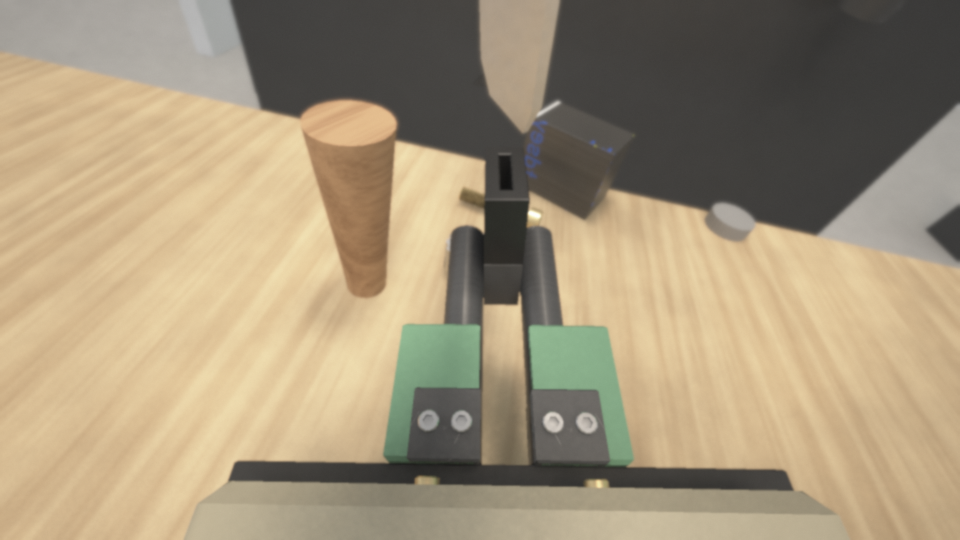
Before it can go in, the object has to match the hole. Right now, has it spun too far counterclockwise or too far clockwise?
counterclockwise

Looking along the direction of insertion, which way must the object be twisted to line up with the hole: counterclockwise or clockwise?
clockwise

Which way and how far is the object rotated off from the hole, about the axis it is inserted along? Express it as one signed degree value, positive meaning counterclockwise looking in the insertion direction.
+33°

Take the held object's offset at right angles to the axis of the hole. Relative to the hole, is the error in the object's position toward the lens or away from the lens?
Toward the lens

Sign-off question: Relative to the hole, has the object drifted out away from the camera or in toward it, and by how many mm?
In toward the camera, 16.5 mm

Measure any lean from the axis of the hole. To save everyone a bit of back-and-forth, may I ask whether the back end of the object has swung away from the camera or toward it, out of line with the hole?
Toward
